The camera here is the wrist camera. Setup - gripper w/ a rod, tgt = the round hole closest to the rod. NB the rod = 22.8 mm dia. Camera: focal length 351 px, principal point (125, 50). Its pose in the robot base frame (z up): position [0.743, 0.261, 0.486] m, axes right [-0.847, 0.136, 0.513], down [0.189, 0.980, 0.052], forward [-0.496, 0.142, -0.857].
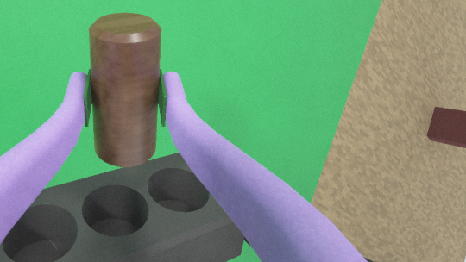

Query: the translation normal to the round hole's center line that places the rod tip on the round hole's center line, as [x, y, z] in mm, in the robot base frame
[3.4, 0.1, 0.9]
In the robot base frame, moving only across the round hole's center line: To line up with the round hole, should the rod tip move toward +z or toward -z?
+z
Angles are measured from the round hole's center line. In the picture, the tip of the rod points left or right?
right
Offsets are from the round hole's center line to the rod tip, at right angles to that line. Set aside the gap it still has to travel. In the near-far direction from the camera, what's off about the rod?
It's too far from the camera.
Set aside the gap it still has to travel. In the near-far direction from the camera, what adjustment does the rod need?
Move it nearer the camera.
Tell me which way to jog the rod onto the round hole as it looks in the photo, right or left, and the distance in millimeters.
Left, 2.3 millimeters
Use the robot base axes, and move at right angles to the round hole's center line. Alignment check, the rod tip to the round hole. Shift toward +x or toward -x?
+x
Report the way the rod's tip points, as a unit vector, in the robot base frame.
[-0.04, 0.95, -0.31]
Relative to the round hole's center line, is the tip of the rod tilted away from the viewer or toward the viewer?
Away
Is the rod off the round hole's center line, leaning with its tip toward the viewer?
No
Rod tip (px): (125, 149)
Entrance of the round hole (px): (115, 208)
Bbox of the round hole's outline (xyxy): [81, 184, 148, 236]
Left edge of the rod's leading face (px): (99, 148)
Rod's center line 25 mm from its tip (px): (125, 91)
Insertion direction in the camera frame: [-0.05, 0.94, 0.35]
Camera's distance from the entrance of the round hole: 15.0 cm
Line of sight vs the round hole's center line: 45 degrees
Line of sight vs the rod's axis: 49 degrees
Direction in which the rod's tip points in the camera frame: [0.00, 0.91, 0.42]
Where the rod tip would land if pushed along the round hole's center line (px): (121, 203)
